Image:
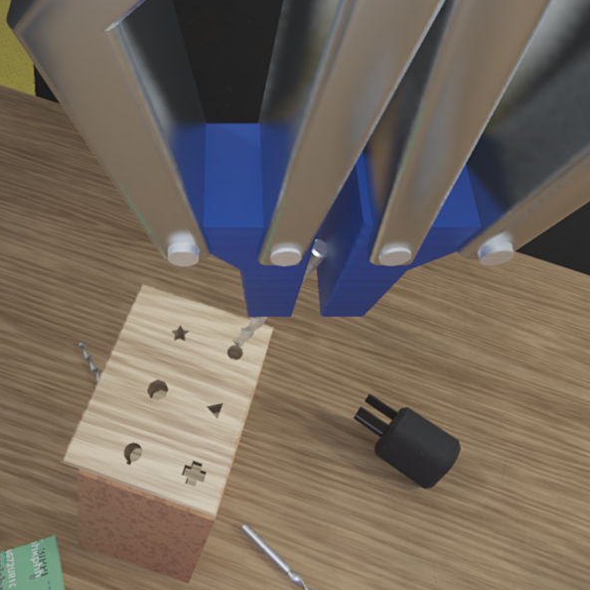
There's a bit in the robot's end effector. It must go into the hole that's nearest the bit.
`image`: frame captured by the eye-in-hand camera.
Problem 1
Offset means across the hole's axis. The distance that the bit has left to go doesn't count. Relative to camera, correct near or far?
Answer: Near
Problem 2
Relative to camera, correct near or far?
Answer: Near
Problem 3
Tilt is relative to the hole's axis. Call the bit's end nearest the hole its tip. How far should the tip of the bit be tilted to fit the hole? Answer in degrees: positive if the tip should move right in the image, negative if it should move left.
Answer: +10°
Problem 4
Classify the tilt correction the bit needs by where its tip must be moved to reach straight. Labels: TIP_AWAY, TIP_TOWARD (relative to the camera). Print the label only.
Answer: TIP_AWAY
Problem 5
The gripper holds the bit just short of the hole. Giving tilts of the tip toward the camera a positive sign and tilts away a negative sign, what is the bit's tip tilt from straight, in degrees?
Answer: +3°
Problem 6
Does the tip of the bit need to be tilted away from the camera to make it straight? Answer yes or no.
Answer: yes
